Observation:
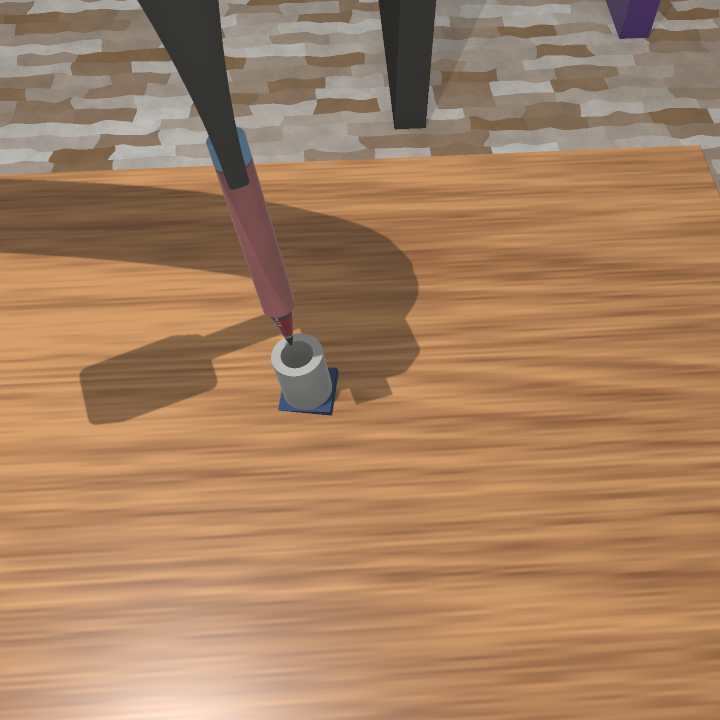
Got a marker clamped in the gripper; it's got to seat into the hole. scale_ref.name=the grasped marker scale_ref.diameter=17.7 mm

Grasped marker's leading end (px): [291, 344]
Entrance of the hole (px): [296, 354]
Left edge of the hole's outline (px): [280, 359]
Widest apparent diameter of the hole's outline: 33 px
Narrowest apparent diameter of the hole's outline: 26 px
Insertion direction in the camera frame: [0.12, 0.57, 0.82]
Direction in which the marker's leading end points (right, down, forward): [0.15, 0.65, 0.74]
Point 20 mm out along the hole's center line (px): [290, 333]
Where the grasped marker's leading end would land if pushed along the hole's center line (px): [294, 355]
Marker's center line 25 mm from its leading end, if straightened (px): [282, 316]
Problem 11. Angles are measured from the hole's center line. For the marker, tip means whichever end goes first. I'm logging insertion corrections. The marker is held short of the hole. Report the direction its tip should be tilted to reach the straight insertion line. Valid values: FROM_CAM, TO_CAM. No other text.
FROM_CAM
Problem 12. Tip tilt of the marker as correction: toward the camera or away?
As correction, the tip should be tilted 7° away from the camera.
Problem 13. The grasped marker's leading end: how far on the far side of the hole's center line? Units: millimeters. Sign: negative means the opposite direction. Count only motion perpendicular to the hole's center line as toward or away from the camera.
0
